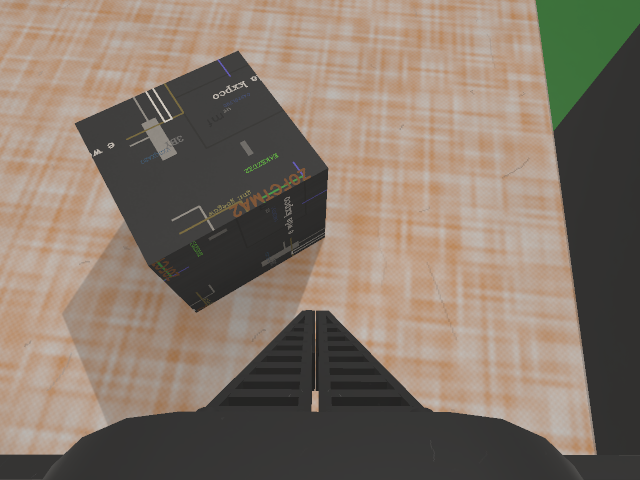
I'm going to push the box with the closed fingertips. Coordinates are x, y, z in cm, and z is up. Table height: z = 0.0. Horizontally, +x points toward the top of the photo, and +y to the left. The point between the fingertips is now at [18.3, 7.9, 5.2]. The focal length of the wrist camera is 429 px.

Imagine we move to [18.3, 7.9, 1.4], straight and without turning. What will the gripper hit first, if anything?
Nothing

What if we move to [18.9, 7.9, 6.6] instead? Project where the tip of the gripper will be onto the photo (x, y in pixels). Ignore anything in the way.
[315, 295]

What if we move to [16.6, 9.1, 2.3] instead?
[282, 393]
